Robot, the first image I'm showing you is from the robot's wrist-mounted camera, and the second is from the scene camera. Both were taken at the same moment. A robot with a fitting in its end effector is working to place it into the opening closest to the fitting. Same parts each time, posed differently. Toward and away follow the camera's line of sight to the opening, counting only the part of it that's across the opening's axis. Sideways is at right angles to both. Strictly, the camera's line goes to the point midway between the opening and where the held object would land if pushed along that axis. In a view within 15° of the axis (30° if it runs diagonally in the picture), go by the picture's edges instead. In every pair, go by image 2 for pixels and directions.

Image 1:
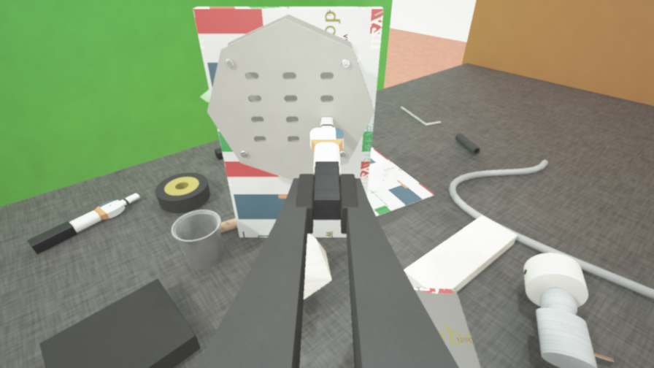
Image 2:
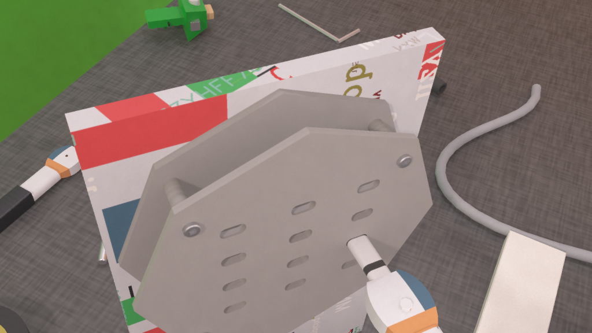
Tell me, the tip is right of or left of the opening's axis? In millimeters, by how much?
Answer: 0.0 mm
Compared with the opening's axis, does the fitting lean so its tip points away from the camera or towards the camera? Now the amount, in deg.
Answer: 0.0°
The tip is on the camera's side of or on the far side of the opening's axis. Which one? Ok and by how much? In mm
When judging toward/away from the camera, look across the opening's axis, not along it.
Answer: 0.0 mm
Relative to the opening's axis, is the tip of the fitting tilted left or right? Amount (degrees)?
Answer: 0.0°
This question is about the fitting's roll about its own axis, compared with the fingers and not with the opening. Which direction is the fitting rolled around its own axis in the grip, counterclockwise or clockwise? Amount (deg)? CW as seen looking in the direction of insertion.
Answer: 0.0°
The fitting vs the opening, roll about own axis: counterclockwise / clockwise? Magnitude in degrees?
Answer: 0.0°
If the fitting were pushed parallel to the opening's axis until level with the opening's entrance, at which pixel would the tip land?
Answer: [356, 240]
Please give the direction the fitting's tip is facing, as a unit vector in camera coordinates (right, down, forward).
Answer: [-0.43, -0.67, 0.60]
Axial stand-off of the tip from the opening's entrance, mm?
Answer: 0.1 mm

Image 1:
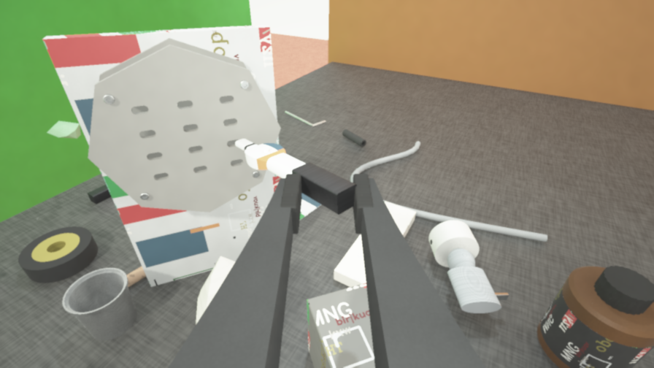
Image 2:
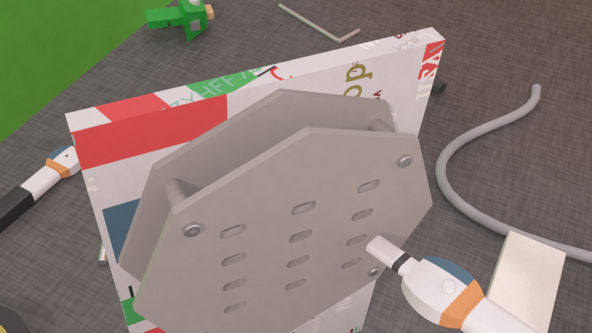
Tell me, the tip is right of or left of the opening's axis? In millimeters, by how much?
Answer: 4.1 mm right
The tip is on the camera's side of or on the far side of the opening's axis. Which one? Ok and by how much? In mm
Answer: 0.1 mm to the camera's side
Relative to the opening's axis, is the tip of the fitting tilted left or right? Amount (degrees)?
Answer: 19.8° left
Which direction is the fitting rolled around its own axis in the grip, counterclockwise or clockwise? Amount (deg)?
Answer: 3.8° counterclockwise
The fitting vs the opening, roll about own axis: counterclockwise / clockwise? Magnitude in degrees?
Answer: 0.8° counterclockwise
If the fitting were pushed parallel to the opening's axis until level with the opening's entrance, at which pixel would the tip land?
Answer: [366, 233]
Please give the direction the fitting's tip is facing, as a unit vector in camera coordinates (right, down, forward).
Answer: [-0.71, -0.47, 0.53]
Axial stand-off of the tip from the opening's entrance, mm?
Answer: 4.1 mm
